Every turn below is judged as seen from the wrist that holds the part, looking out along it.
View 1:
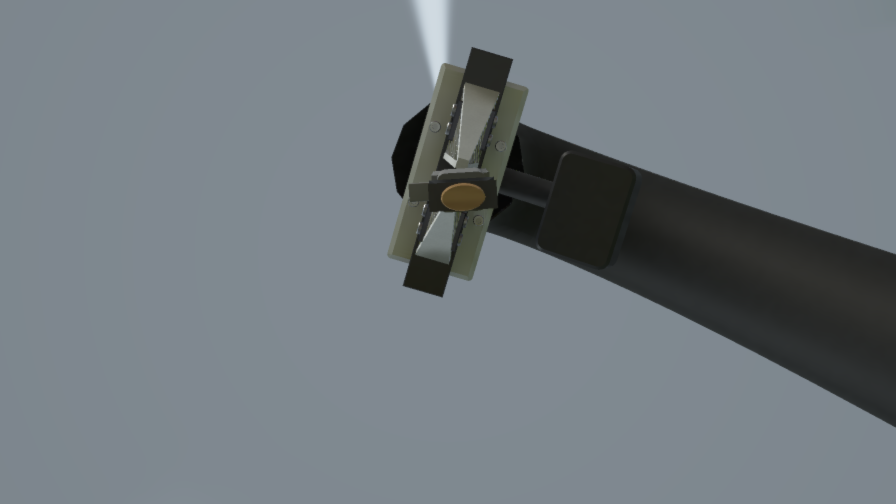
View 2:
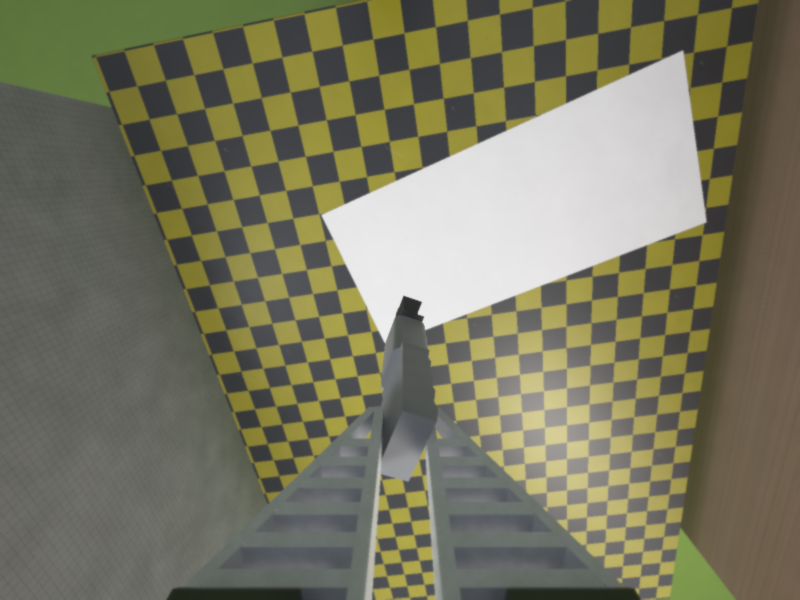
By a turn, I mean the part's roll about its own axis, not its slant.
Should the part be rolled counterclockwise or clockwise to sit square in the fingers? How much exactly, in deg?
counterclockwise, 19.7 degrees
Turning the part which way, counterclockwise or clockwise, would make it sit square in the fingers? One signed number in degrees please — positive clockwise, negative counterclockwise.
-19.7
